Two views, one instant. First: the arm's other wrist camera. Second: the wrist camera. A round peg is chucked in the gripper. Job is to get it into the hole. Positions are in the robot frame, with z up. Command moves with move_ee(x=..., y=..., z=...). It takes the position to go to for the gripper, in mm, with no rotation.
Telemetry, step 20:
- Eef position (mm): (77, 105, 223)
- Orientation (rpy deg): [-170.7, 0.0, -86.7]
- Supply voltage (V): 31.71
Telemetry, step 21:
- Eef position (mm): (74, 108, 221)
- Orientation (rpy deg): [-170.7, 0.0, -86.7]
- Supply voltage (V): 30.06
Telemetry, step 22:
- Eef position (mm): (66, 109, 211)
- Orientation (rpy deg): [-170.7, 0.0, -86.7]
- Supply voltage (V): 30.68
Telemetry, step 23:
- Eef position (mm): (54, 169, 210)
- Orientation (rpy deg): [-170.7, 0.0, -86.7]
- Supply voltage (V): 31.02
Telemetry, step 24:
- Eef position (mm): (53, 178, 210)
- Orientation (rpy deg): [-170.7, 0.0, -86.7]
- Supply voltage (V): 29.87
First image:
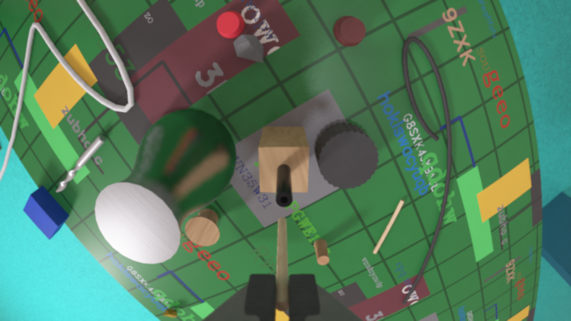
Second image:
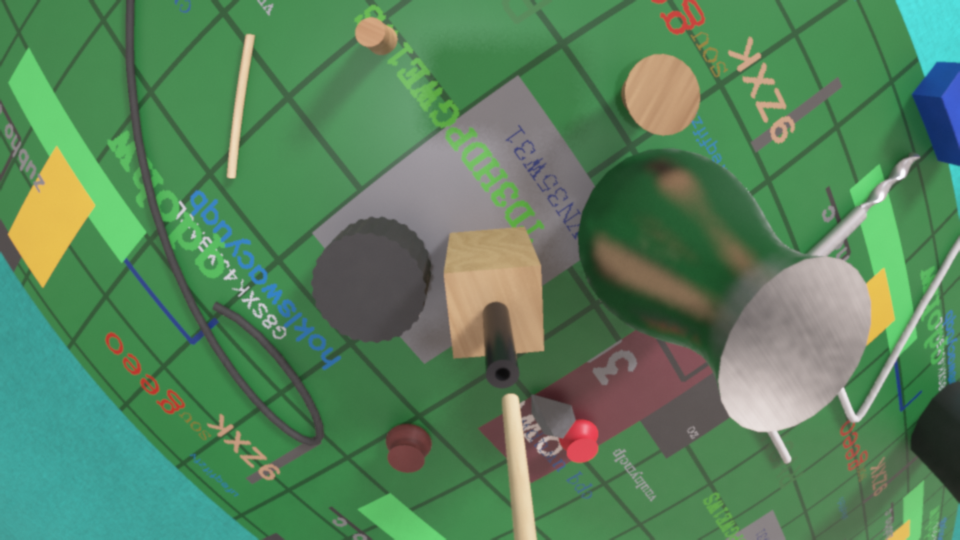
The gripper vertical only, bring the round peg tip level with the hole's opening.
move_ee(x=53, y=178, z=192)
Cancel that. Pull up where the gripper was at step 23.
(54, 169, 210)
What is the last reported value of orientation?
[-170.7, 0.0, -86.7]
